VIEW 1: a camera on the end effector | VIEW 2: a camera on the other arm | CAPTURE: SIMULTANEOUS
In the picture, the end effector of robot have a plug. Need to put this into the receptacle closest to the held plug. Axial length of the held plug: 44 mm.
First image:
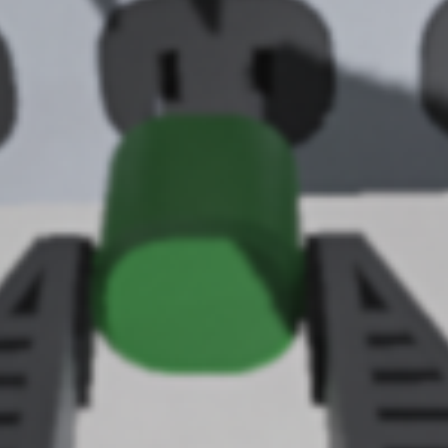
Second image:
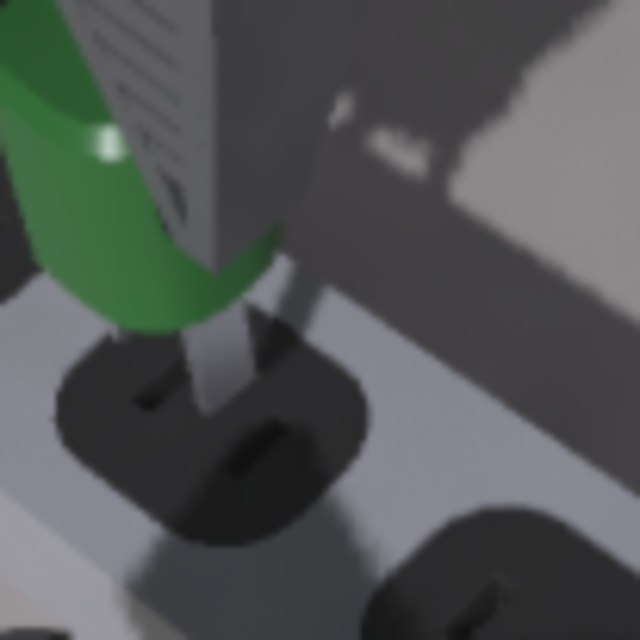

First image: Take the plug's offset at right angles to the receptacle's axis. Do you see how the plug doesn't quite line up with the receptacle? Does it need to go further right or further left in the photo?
It needs to go further right.

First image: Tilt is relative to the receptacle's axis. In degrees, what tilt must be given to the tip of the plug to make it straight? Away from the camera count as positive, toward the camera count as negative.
-3.3°
